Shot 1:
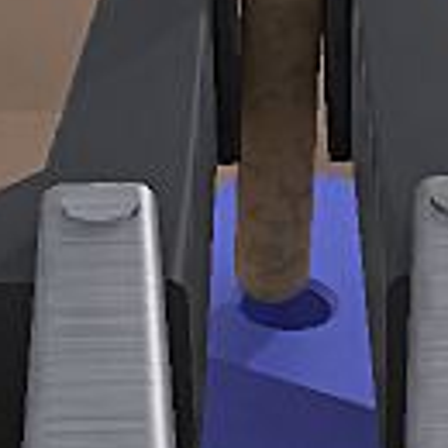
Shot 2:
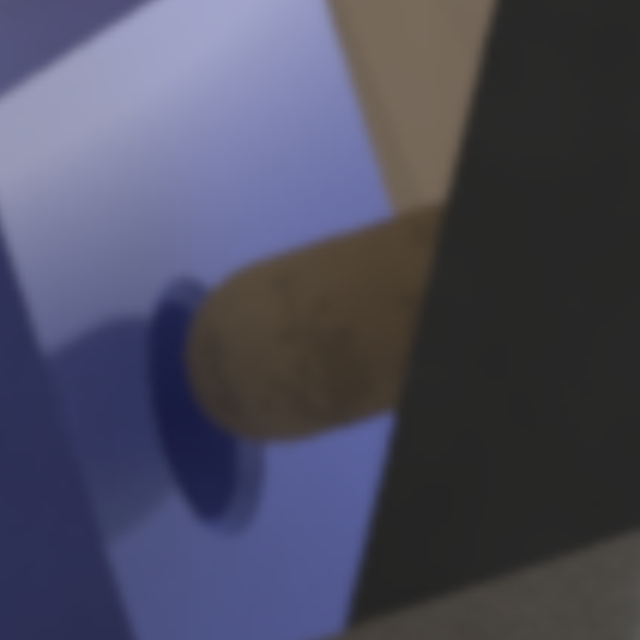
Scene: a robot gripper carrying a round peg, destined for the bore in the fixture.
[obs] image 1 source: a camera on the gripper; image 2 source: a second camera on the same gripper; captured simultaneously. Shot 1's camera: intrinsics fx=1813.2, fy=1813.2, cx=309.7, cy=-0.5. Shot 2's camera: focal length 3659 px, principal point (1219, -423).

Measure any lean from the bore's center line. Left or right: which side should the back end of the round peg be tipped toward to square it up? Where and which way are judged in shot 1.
Right
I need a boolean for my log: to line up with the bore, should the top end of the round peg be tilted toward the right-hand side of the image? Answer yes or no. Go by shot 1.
yes
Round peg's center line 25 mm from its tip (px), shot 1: (280, 51)
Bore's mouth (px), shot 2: (208, 405)
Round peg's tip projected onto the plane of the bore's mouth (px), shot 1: (271, 299)
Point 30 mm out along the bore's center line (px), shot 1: (312, 5)
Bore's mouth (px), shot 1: (286, 300)
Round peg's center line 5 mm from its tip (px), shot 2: (318, 337)
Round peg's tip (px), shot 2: (198, 376)
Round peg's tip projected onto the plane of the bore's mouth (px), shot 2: (193, 377)
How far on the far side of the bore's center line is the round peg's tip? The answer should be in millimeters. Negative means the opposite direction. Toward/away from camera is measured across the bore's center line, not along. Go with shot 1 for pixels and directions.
0.0
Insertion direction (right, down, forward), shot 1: [-0.08, 0.92, 0.38]
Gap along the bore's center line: 0.2 mm
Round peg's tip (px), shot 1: (271, 297)
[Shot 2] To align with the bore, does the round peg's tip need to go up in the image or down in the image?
Down
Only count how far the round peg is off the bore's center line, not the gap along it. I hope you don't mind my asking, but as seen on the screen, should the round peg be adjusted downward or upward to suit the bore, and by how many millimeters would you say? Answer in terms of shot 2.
Downward, 1.2 mm
